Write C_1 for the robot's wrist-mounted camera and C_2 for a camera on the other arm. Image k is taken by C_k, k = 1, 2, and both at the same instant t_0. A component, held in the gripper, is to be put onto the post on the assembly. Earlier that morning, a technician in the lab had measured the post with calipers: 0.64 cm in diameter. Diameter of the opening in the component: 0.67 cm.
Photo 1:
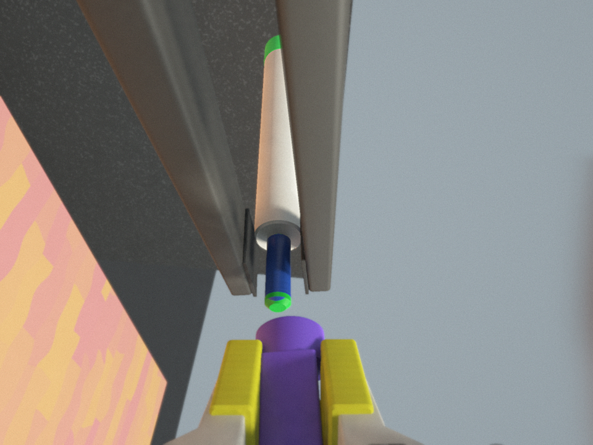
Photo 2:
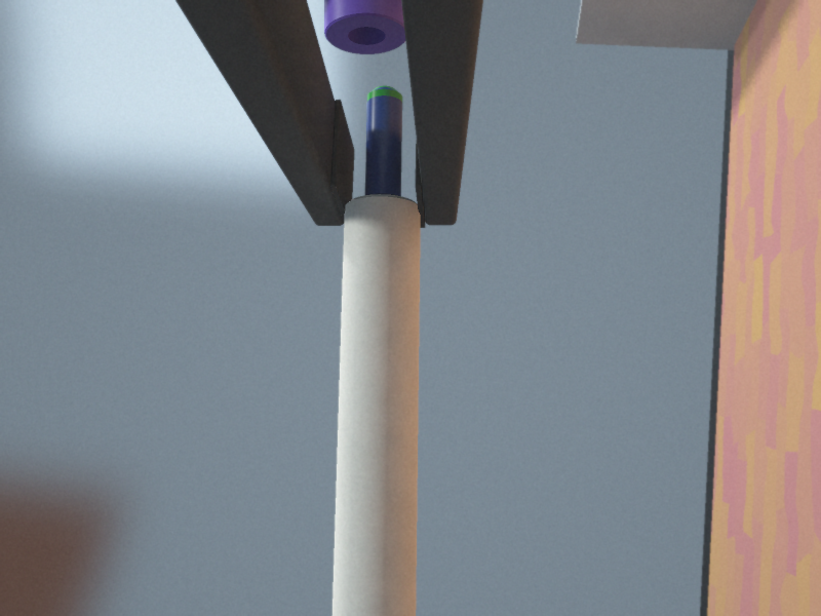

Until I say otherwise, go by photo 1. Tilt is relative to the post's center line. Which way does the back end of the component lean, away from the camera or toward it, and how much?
Toward the camera, 4 degrees.
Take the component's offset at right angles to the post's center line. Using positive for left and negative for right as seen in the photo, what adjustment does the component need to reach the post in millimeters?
+2.8 mm
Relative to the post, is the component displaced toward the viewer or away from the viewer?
Toward the viewer
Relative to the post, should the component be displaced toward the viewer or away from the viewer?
Away from the viewer
